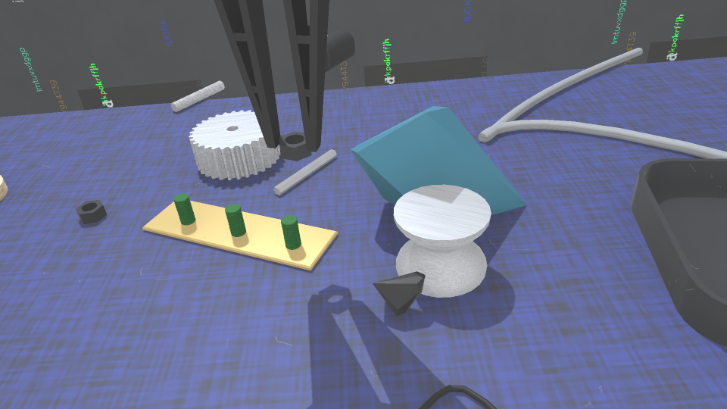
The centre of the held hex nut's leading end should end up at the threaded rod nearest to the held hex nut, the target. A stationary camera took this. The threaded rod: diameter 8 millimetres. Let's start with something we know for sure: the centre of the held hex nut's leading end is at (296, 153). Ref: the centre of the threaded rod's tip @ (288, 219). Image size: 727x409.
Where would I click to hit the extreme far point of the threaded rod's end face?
(288, 215)
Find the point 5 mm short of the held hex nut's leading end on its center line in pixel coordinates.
(295, 142)
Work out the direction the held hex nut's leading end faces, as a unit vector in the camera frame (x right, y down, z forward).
[0.06, 0.81, 0.58]
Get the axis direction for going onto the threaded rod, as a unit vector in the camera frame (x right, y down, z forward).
[0.07, 0.82, 0.56]
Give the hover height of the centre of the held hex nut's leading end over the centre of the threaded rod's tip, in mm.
36.3 mm
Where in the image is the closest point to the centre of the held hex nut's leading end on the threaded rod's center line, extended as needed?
(276, 152)
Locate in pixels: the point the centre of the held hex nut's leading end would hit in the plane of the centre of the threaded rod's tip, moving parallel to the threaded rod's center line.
(307, 220)
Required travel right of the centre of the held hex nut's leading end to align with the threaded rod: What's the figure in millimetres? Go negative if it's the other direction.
-8.4
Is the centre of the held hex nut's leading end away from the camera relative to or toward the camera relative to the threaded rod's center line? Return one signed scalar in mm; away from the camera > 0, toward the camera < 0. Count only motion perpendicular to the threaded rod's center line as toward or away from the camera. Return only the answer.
-3.4
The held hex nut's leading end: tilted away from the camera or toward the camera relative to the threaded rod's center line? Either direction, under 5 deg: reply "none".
none
